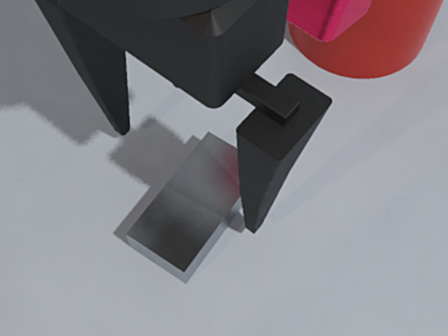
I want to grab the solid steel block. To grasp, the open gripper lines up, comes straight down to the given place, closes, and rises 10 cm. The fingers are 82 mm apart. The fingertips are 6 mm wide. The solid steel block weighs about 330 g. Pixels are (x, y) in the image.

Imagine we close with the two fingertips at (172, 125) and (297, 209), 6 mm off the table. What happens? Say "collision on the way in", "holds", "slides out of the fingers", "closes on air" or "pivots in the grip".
holds
